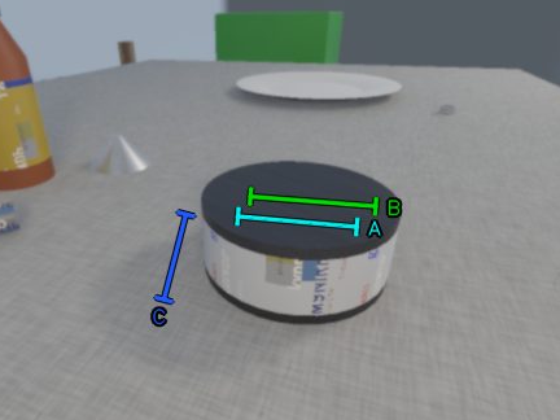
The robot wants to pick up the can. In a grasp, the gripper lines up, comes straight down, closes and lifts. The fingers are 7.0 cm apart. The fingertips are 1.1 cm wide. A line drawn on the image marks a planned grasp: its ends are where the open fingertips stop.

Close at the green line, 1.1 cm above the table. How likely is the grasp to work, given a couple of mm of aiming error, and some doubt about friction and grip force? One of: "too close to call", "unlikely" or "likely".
unlikely
